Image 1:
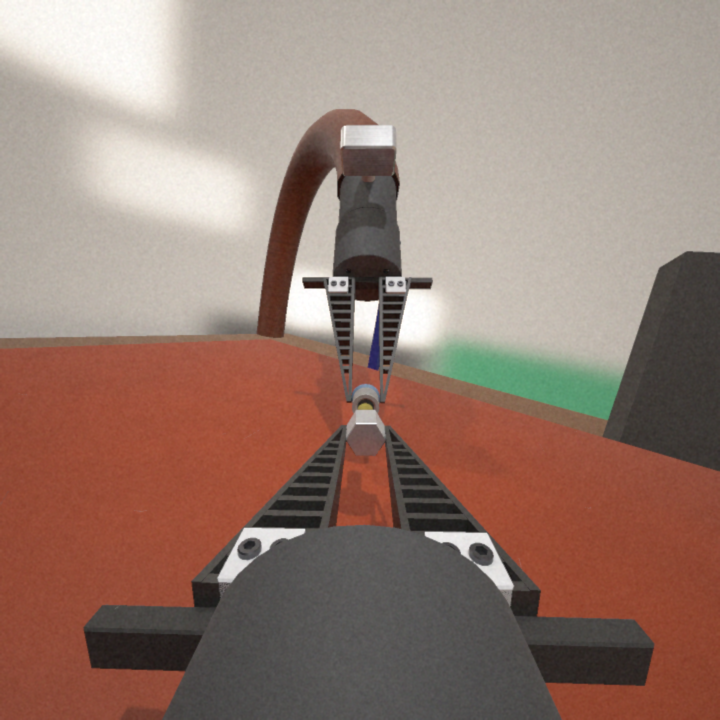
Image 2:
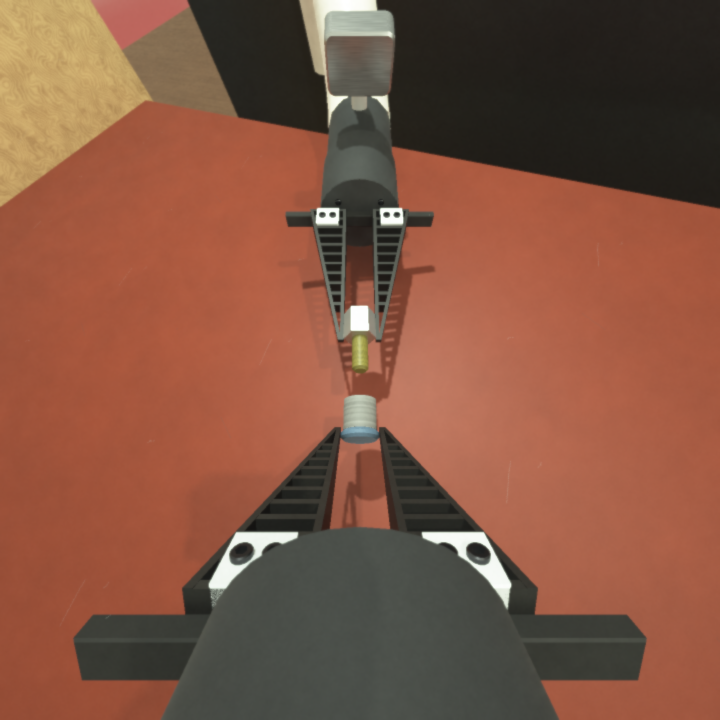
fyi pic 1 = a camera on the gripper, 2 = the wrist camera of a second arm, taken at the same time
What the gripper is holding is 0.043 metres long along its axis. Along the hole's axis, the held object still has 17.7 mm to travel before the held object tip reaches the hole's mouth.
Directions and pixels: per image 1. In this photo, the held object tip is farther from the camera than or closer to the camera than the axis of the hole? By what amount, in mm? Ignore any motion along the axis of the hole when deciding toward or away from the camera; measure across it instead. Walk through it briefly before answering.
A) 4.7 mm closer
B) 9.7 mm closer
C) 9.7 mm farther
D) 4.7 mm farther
Image 1: tip at (365, 410), hole at (365, 407)
Image 2: tip at (360, 370), hole at (359, 400)
Let g be the gap along the axis, d the offset away from image 1's camera, and s the offset to the right in image 1
s ≈ -0.3 mm
In image 1 it looks 1.6 mm out along the axis: 0.34 g + 0.94 d = 1.6
In image 2 it looks 18.2 mm out along the axis: 0.94 g - 0.34 d = 18.2
Solving: g = 17.7 mm, d = -4.7 mm
Final answer: A
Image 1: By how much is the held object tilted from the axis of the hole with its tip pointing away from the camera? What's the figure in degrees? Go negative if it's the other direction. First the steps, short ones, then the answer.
If it were straight, the held object would be seen about 20° from end-on
It's seen about 21° from end-on
Its rear end leans 21 - 20 = 1° farther from the camera, so its tip points closer to the camera
Final answer: -1
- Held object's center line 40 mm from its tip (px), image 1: (365, 437)
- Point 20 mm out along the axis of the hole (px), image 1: (365, 418)
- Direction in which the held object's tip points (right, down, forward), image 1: [0.01, -0.21, 0.98]
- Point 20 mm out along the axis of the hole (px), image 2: (359, 370)
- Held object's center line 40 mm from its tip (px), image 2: (359, 317)
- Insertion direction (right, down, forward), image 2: [0.00, 0.89, -0.45]
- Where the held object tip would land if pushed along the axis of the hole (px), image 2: (360, 397)
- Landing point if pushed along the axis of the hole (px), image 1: (365, 401)
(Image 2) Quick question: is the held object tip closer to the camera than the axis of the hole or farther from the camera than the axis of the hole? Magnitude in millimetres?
Closer, 4.7 mm
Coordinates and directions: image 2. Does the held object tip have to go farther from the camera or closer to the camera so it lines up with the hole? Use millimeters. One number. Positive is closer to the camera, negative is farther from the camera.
-4.7
